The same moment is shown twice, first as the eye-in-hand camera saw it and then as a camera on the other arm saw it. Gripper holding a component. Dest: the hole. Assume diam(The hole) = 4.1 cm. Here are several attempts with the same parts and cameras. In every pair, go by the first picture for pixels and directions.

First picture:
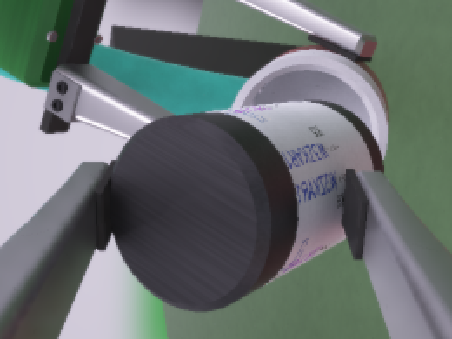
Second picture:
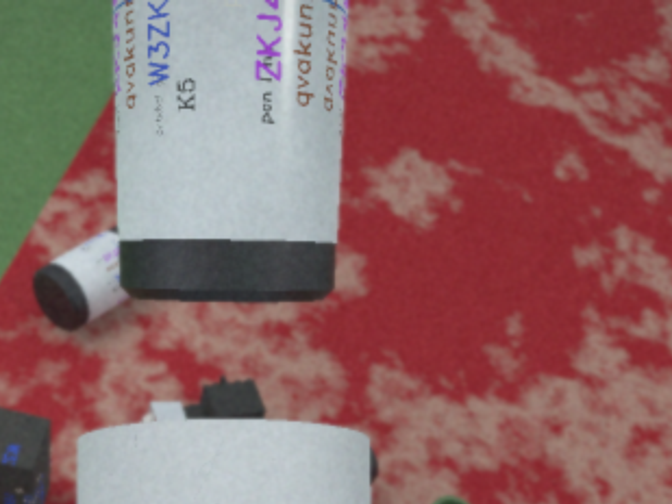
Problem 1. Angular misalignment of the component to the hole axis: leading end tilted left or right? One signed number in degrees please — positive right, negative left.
18.6

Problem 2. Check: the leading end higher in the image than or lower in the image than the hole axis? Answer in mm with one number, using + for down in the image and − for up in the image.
3.3

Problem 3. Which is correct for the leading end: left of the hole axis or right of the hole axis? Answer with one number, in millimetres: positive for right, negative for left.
6.8
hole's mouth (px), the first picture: [305, 135]
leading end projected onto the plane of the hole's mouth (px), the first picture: [327, 146]
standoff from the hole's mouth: 28.2 mm

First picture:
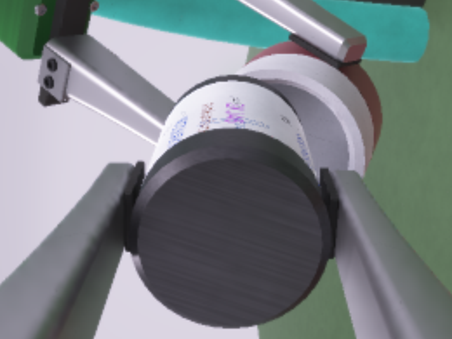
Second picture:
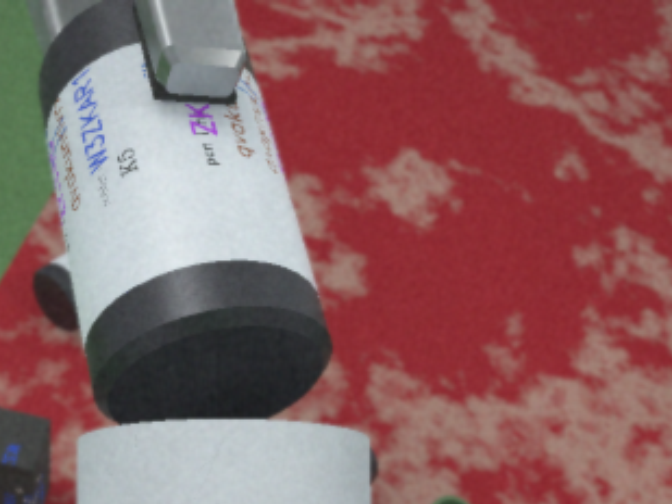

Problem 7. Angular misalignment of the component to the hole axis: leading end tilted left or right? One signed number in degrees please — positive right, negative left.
-18.8

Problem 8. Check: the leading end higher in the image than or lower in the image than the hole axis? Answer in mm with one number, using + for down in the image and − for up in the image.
-4.8

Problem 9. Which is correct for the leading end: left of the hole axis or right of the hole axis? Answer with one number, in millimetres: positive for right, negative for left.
-11.0
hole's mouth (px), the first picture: [277, 153]
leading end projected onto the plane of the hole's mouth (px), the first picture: [241, 132]
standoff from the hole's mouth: 7.3 mm

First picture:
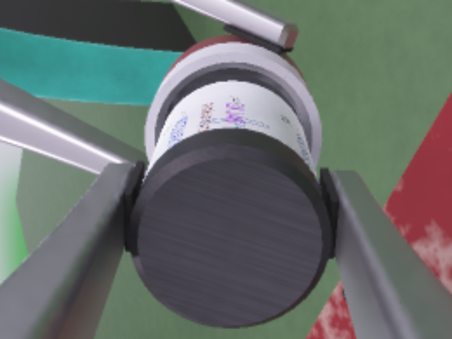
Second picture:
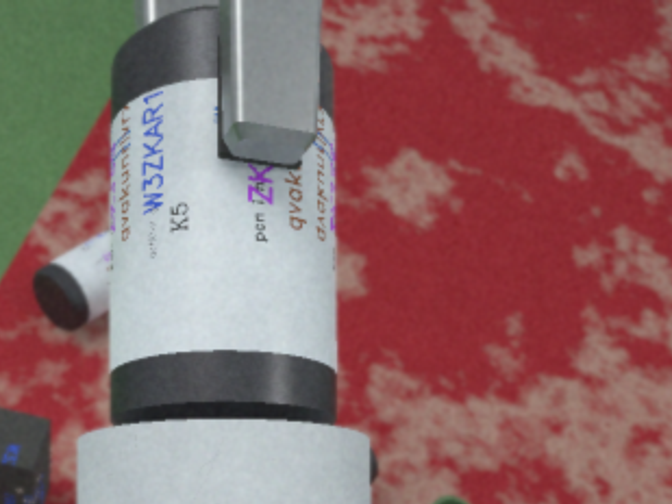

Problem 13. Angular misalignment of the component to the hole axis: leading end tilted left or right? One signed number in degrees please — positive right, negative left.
0.0

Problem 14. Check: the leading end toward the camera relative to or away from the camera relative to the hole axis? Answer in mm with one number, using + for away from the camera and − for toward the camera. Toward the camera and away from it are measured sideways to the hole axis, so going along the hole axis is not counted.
0.0

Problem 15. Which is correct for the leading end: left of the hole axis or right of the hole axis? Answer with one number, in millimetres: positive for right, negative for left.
0.0
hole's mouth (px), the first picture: [233, 140]
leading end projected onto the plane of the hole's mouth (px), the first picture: [233, 140]
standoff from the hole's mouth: 1.7 mm

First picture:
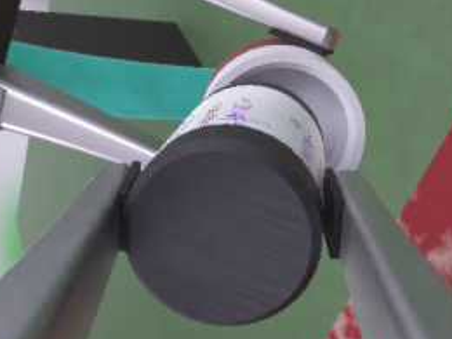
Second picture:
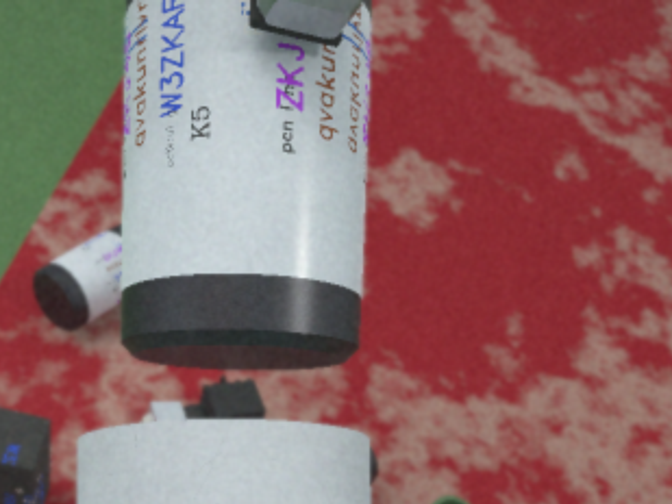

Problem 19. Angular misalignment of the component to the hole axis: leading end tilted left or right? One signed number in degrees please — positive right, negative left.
6.9

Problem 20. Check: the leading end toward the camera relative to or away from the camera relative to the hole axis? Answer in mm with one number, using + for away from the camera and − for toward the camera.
-1.4

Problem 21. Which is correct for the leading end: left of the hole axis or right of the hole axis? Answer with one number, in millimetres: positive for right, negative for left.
-8.1
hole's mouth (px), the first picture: [281, 136]
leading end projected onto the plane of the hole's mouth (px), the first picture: [253, 136]
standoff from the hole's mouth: 13.0 mm

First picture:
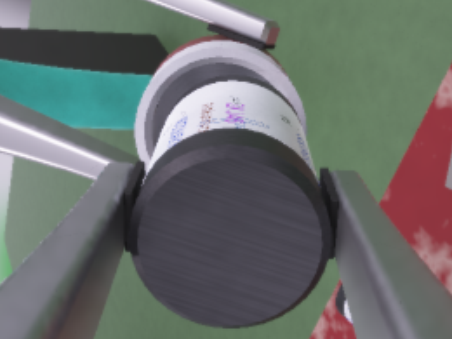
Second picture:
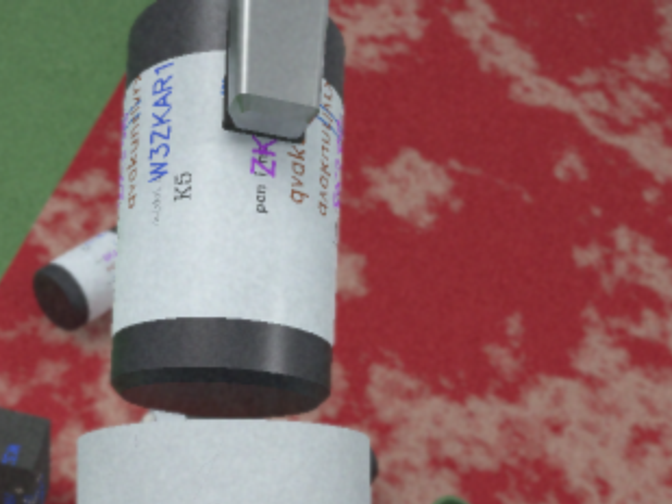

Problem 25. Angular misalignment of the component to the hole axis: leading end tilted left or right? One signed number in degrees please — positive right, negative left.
1.6

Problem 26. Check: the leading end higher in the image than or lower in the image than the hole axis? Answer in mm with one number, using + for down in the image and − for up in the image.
0.5

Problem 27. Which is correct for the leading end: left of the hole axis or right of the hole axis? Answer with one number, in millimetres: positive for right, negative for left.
3.5
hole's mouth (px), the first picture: [220, 133]
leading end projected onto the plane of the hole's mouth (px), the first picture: [232, 135]
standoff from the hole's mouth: 8.0 mm
